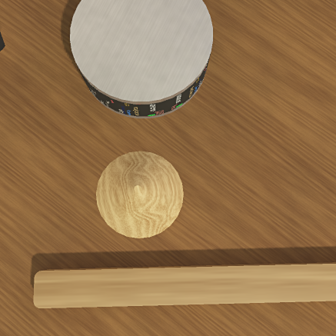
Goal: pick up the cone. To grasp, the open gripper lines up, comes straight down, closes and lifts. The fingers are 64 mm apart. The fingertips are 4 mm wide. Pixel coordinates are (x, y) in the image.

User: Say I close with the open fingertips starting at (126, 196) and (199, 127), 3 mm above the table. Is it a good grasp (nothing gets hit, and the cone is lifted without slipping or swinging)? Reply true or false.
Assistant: false
